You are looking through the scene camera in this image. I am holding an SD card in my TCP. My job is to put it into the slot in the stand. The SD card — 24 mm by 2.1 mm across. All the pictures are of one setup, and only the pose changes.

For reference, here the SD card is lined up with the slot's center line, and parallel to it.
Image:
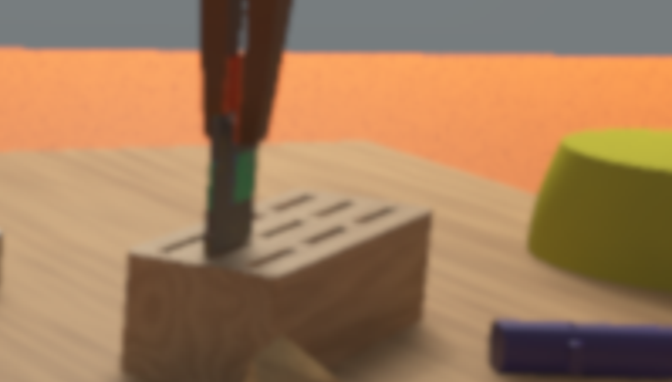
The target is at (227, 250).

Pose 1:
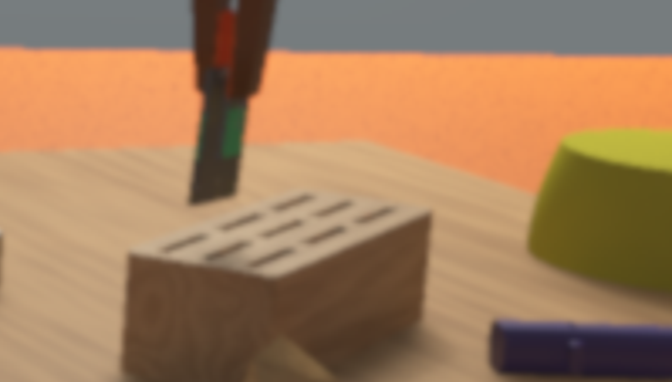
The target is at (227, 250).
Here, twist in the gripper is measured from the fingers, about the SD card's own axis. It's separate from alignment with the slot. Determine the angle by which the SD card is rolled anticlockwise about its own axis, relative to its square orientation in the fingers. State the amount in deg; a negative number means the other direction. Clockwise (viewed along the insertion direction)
0

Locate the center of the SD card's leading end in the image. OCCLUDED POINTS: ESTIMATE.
(212, 201)

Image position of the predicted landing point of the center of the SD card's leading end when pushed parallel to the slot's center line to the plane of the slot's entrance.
(209, 244)

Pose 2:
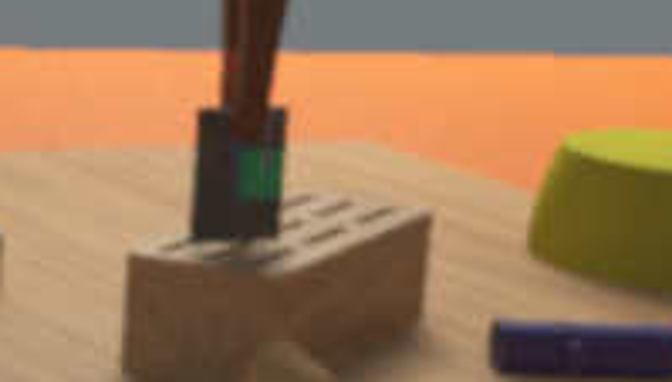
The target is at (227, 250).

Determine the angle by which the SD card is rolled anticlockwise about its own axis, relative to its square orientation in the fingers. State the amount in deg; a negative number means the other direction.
16

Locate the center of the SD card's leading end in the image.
(234, 241)

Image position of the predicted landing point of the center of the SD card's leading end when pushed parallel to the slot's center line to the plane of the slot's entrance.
(233, 248)

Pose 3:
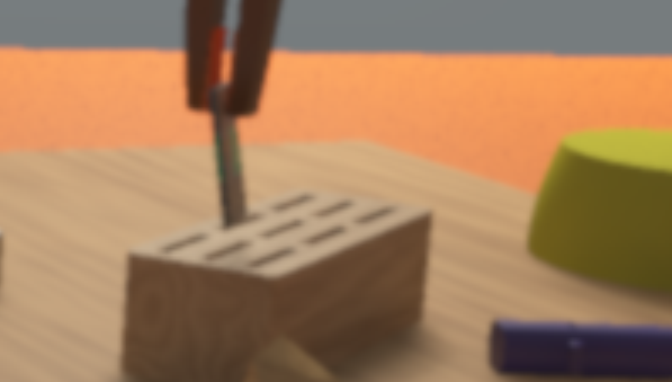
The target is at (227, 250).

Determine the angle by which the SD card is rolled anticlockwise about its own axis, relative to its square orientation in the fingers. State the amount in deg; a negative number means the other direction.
15

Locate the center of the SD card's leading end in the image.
(235, 221)

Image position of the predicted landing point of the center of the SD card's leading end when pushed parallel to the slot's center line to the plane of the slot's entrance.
(233, 249)

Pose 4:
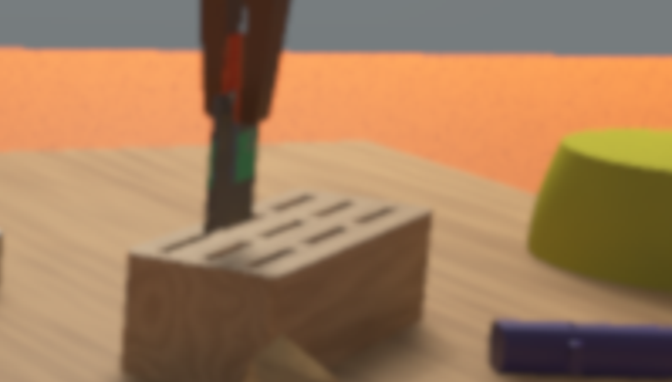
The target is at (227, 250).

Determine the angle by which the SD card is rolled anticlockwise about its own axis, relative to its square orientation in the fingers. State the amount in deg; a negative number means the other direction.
4

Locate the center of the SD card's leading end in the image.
(228, 226)

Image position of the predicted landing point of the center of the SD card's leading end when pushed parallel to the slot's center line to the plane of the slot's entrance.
(226, 250)

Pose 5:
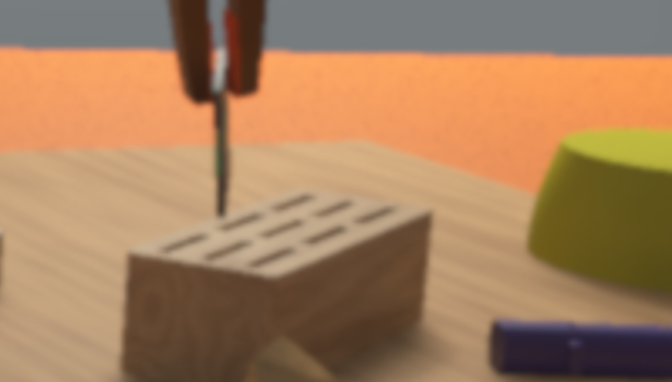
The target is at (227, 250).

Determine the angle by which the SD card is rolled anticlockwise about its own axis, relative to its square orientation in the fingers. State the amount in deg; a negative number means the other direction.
-23

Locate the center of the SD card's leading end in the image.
(224, 195)

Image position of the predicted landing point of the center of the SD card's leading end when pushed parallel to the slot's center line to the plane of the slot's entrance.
(220, 248)

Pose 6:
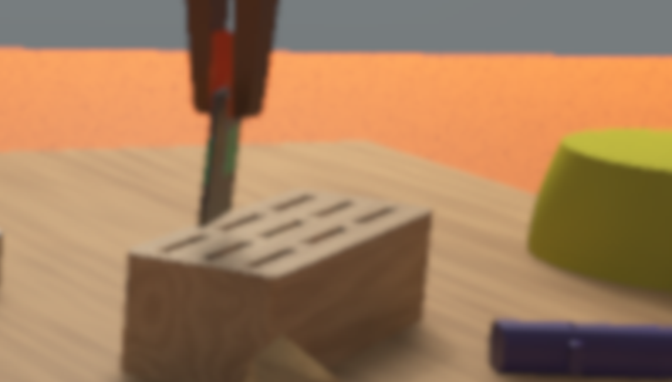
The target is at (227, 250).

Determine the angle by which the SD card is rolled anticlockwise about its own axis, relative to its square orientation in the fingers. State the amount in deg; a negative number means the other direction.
17

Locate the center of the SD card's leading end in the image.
(214, 219)

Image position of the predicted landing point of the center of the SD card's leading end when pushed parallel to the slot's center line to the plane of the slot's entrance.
(212, 239)

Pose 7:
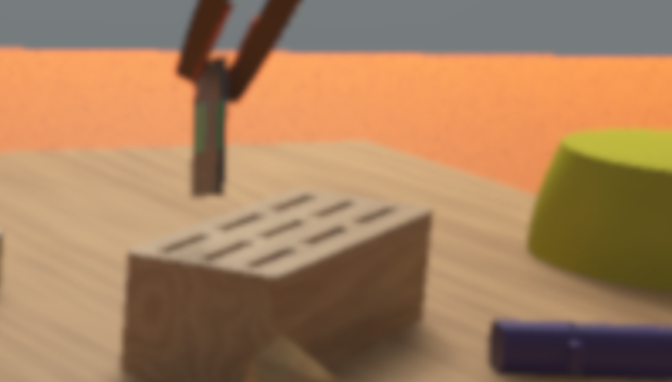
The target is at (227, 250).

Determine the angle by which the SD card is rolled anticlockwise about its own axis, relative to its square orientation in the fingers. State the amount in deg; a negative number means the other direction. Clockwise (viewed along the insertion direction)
17

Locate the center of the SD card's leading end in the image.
(207, 196)

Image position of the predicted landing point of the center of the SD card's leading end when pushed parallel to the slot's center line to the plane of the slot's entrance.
(203, 247)
